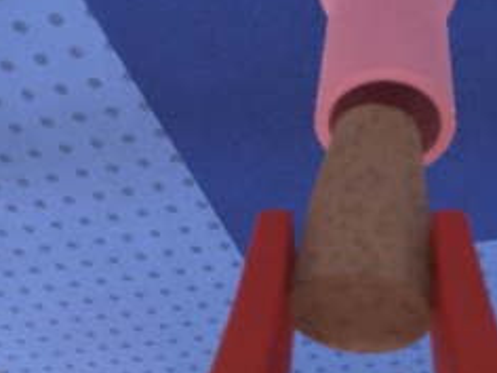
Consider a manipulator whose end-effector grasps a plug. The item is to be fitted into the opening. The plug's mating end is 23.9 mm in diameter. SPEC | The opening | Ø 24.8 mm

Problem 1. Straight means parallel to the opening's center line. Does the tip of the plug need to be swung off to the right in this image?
No.
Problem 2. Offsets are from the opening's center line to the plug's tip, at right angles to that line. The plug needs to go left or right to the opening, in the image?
Right
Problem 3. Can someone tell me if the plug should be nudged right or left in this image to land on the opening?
It should be nudged right.
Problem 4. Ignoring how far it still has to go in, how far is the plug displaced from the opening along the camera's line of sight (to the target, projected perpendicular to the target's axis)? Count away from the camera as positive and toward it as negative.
+1.7 mm
